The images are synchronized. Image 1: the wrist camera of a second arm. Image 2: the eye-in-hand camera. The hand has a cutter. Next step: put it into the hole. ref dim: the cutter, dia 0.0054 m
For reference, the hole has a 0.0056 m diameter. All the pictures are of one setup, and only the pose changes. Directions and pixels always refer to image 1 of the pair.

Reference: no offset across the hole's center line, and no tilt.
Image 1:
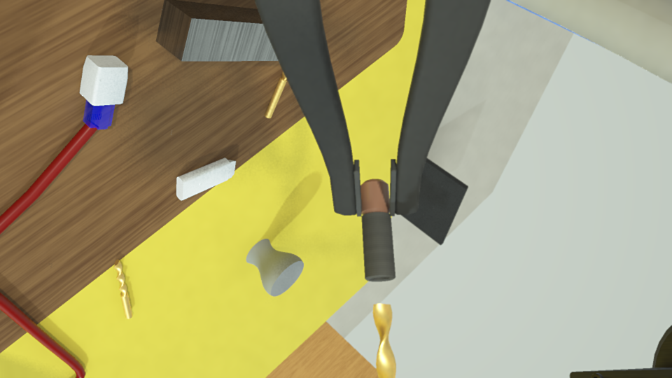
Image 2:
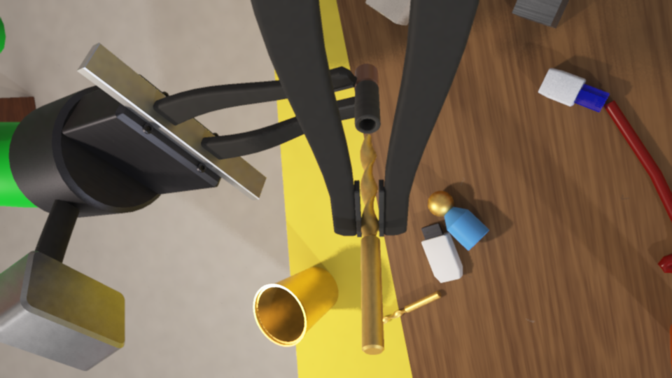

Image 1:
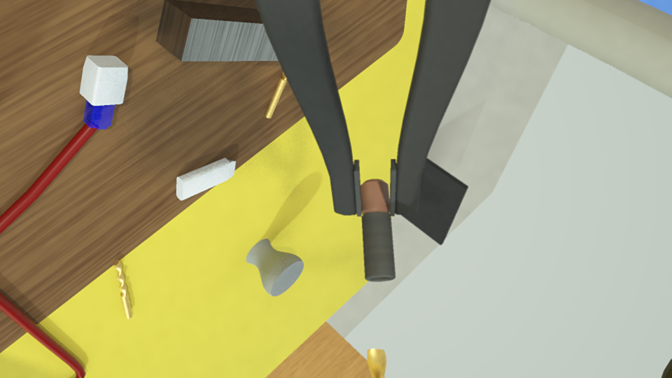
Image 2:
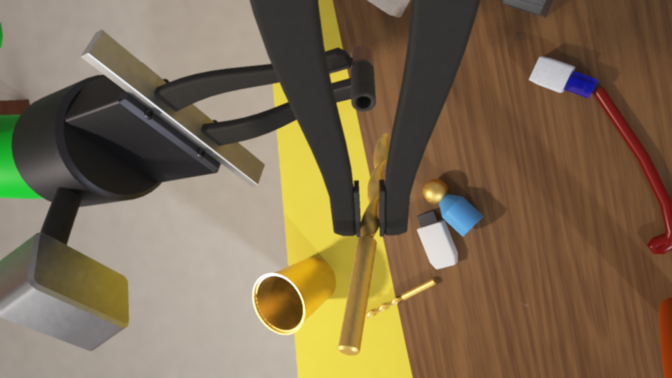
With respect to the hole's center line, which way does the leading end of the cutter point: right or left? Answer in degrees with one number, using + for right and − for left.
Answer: -3.0
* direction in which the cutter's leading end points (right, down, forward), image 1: [-0.07, -0.85, 0.52]

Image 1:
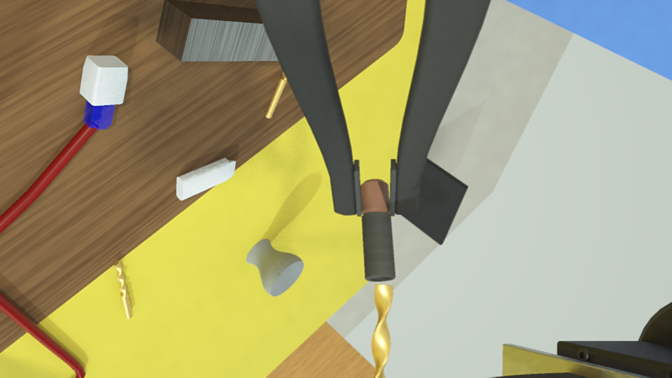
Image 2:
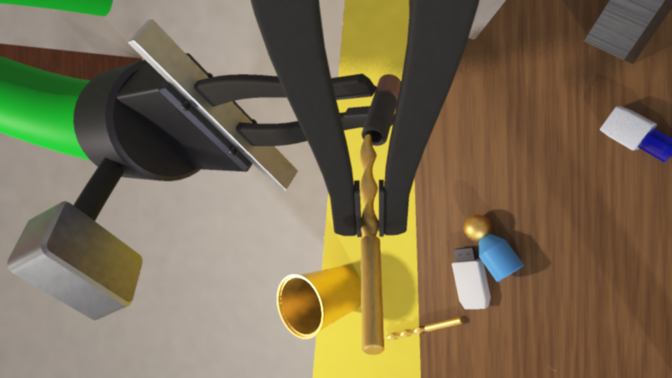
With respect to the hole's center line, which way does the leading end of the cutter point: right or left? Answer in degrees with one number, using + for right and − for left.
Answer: 7.2
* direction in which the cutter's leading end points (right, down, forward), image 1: [0.07, -0.98, 0.16]

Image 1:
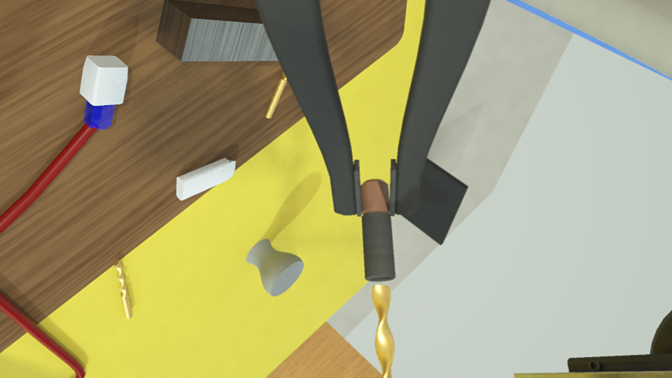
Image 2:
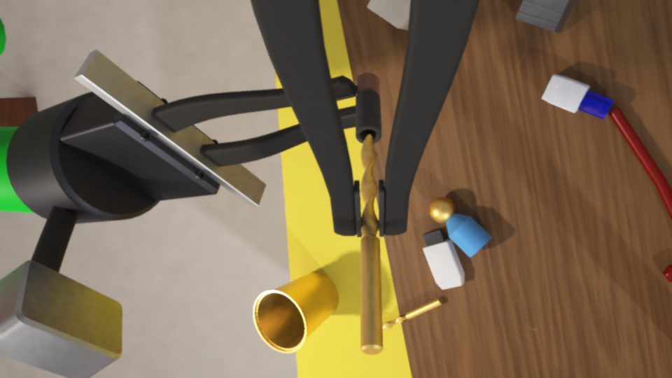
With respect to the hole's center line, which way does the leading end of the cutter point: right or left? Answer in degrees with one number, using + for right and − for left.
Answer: -0.2
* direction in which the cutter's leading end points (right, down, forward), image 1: [-0.04, -0.93, 0.36]
